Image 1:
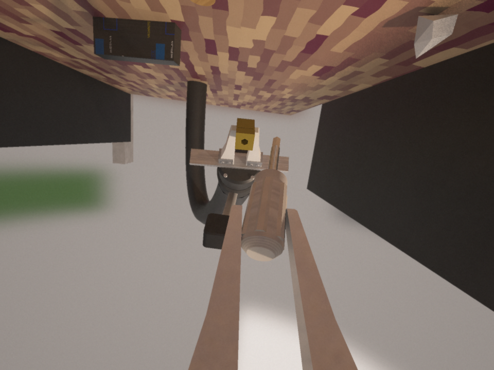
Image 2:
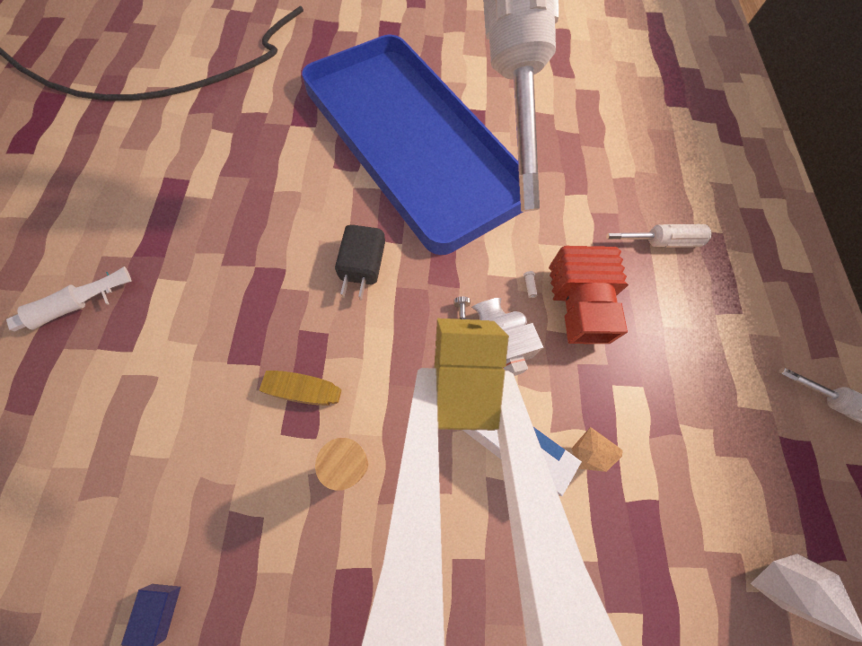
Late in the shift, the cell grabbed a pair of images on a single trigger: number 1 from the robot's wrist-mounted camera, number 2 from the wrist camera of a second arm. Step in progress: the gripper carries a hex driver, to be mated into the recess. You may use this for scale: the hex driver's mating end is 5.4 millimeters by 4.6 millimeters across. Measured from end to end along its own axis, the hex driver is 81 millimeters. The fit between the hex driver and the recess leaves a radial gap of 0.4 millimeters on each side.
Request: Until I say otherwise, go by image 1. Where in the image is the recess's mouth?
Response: (244, 141)
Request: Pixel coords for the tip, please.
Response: (276, 139)
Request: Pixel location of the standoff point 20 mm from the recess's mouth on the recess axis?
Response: (244, 157)
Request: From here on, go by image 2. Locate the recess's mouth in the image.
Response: (470, 326)
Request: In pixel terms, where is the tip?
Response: (530, 210)
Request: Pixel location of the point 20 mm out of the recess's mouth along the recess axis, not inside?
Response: (477, 242)
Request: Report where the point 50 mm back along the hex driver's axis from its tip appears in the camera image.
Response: (520, 14)
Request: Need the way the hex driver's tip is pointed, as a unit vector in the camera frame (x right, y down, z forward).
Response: [0.11, 0.97, 0.22]
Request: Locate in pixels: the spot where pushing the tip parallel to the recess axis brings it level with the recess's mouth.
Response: (519, 311)
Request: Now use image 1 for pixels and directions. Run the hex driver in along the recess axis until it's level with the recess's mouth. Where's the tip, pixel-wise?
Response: (273, 116)
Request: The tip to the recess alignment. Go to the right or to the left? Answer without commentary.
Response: left
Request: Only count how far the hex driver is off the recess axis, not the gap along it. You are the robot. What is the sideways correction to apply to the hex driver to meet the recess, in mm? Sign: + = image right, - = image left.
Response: -23.3 mm
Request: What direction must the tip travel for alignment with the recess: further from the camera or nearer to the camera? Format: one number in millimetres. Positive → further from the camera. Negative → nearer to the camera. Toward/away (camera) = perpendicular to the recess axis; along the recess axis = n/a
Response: 20.9
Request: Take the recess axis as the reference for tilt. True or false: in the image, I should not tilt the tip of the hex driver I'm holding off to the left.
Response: False
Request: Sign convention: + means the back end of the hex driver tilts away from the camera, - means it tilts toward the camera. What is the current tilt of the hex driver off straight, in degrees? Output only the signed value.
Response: -2
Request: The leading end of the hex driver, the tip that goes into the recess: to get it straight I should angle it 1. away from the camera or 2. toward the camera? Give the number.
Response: 2
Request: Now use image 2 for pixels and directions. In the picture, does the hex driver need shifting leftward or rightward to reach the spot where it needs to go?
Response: It needs shifting leftward.
